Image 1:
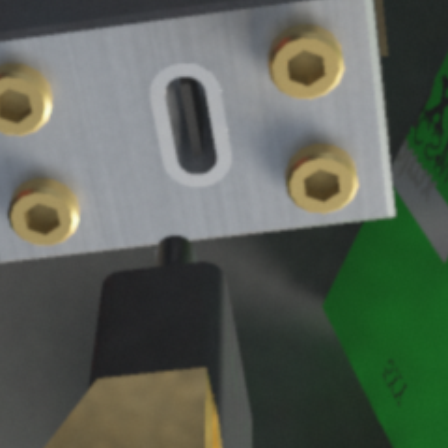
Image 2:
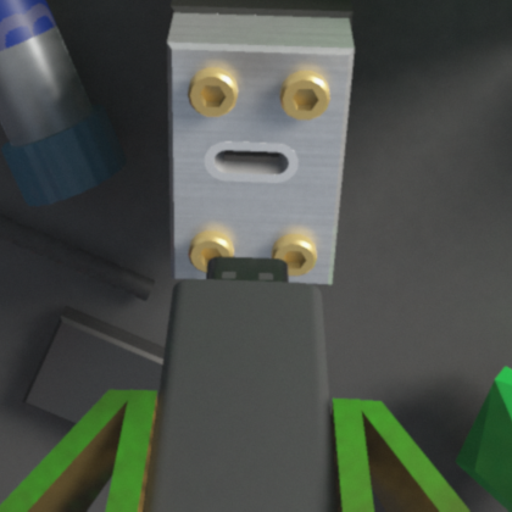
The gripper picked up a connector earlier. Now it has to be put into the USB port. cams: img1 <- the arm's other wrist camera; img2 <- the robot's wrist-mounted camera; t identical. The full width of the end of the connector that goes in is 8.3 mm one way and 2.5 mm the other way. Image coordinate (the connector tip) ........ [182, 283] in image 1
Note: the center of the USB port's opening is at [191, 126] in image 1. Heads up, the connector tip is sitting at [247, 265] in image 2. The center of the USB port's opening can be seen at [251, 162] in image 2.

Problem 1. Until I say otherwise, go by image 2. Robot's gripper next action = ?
It's lined up and straight, so guide it straight in.
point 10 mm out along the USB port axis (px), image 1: [187, 195]
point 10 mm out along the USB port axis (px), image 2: [249, 207]
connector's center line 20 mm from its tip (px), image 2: [243, 408]
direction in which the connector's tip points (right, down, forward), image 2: [0.03, -0.53, 0.85]
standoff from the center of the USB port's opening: 21 mm
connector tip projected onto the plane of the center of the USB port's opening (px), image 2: [251, 162]
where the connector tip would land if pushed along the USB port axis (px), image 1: [190, 126]
